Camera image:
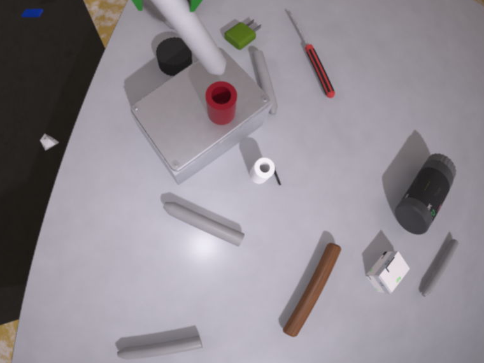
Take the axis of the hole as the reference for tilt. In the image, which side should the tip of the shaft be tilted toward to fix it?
Left
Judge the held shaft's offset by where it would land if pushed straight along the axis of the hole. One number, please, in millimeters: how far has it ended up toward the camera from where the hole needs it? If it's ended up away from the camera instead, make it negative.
+3.4 mm
